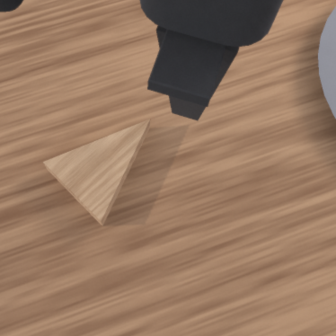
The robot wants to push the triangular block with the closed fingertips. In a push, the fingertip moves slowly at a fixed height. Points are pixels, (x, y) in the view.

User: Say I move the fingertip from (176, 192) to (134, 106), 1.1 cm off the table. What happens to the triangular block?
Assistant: It slides, and turns counterclockwise by about 20° (seen from above).
